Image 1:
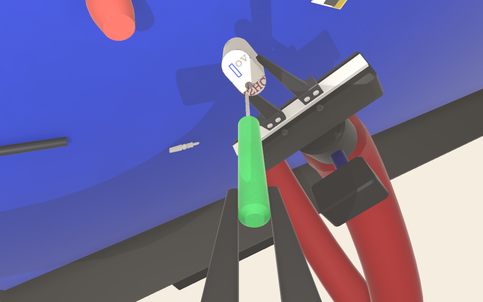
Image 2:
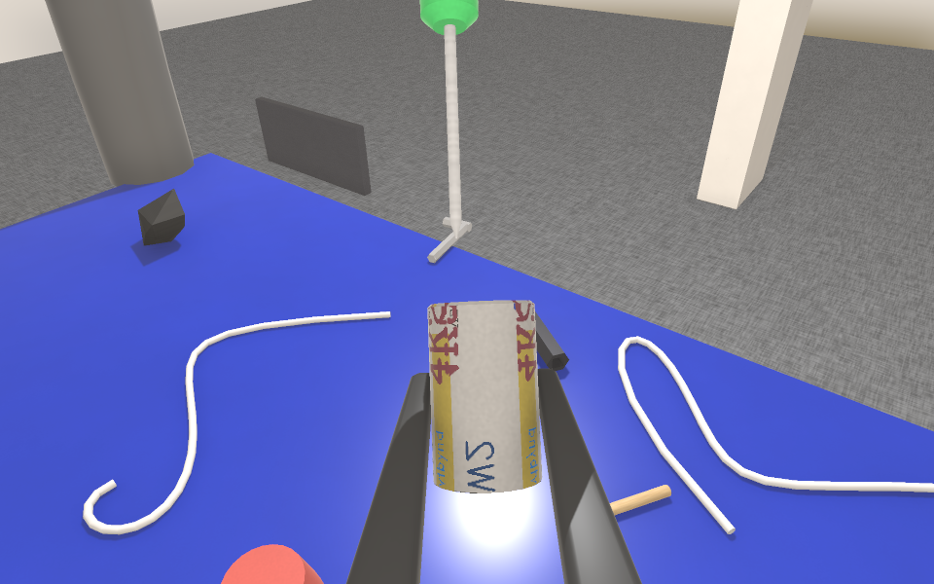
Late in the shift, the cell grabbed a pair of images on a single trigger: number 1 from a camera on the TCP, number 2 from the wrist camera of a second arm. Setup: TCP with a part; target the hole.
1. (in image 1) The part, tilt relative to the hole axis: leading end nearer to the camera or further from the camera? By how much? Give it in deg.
Further, 1°

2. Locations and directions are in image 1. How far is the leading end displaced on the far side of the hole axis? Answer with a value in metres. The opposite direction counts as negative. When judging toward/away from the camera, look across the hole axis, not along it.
0.0002
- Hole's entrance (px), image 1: (248, 85)
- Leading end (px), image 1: (246, 93)
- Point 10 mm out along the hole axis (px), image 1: (249, 92)
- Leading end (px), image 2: (456, 238)
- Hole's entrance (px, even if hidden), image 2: (466, 303)
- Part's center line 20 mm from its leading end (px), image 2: (452, 118)
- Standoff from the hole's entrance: 0.0107 m
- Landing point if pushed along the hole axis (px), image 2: (458, 303)
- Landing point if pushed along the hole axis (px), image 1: (246, 85)

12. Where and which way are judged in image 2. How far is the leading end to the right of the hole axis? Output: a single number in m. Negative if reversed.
-0.0013

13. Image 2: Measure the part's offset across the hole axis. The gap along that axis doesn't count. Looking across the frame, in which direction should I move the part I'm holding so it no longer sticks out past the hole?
To the right.
